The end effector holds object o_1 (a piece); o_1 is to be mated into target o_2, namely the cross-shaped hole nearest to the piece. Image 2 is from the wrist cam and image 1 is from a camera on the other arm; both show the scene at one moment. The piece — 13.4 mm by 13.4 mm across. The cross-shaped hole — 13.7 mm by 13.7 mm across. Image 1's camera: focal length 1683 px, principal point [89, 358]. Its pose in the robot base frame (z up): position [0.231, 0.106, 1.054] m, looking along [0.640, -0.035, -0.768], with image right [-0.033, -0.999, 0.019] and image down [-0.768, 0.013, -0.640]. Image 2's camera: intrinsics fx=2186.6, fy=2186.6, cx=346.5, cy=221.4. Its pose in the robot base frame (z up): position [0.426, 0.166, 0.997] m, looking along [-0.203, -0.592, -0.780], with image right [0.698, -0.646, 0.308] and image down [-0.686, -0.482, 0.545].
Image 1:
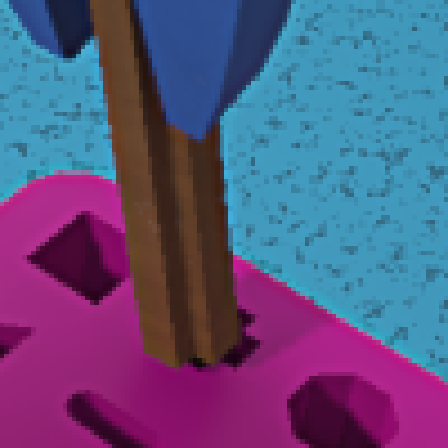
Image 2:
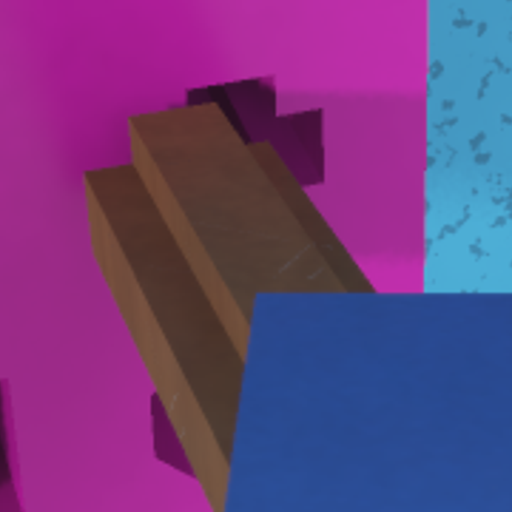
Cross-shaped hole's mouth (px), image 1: [211, 332]
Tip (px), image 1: [190, 334]
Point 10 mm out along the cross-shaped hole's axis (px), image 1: [217, 287]
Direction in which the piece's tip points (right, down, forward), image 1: [0.13, 0.71, 0.69]
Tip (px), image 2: [180, 196]
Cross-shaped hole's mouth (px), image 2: [234, 162]
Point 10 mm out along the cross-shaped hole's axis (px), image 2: [272, 237]
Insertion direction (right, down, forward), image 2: [-0.31, -0.54, 0.78]
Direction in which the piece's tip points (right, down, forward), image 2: [-0.29, -0.39, 0.88]
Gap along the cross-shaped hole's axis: 3.7 mm
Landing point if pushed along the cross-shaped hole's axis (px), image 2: [167, 169]
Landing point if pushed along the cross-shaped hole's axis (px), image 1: [188, 351]
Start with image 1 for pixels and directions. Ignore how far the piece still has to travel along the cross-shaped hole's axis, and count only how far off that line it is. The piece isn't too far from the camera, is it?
No, it isn't.
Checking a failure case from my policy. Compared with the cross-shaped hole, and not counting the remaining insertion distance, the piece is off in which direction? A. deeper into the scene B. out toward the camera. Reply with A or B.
B
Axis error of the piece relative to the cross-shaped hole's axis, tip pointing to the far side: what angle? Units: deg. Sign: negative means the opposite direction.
-5.2
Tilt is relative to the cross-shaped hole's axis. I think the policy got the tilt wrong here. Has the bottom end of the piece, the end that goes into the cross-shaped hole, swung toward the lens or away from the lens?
toward
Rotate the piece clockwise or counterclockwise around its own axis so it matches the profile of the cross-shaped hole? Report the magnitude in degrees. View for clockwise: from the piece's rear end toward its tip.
0.5° counterclockwise
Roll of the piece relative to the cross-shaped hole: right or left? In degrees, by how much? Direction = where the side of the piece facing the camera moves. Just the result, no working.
0.5° left
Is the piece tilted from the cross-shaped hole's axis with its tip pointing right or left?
Right
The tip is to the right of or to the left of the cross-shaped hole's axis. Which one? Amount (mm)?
3.1 mm left
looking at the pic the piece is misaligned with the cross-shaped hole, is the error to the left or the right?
to the left
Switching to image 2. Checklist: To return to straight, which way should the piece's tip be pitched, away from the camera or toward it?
The tip should be pitched 10.4° toward the camera.
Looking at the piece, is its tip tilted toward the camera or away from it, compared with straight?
away
